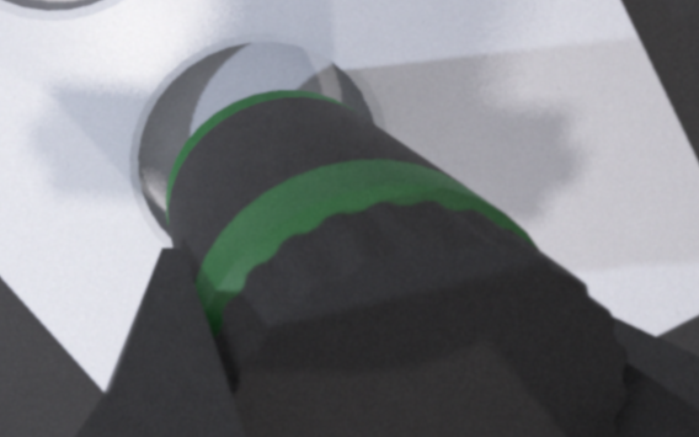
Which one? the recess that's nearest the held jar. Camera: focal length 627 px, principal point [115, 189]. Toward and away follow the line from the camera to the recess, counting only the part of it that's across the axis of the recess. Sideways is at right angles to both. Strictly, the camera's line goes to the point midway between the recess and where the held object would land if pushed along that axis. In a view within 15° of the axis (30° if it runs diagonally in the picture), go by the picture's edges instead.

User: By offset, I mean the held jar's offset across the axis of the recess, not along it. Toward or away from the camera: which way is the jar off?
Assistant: Away from the camera
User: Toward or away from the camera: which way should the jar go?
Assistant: Toward the camera
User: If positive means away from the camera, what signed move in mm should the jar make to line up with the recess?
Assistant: -5.7 mm
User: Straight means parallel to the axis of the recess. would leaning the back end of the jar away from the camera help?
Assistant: no
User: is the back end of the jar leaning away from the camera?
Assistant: yes
